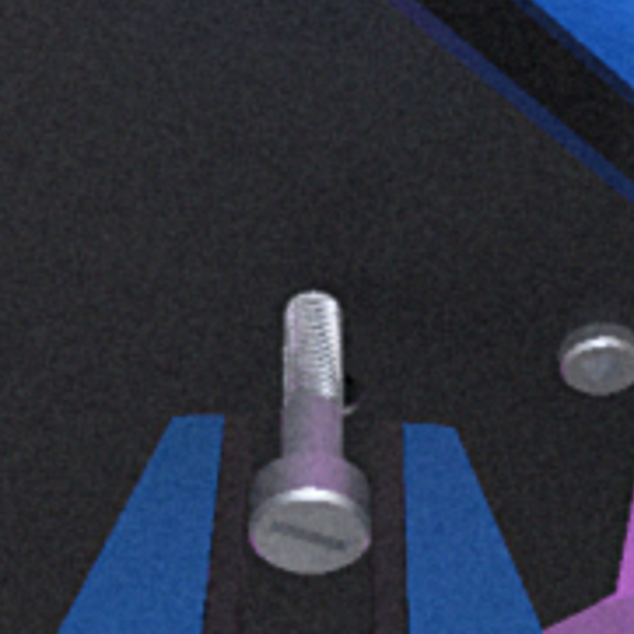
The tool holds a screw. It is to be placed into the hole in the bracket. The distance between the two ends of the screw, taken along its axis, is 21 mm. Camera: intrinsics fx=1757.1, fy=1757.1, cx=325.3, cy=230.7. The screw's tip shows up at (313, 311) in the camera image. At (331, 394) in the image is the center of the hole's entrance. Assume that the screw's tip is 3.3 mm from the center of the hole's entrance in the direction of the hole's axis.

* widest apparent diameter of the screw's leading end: 56 px
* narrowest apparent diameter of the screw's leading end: 42 px
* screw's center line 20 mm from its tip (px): (310, 524)
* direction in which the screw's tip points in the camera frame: [0.00, -0.62, 0.78]

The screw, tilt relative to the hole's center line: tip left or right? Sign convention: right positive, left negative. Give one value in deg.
-1

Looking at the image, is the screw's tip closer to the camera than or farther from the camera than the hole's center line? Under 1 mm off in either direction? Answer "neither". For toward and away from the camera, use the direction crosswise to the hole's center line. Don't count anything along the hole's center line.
closer

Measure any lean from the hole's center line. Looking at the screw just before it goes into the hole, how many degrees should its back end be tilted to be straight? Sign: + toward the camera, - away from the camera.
-5°

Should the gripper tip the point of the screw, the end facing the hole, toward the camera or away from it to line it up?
Toward the camera
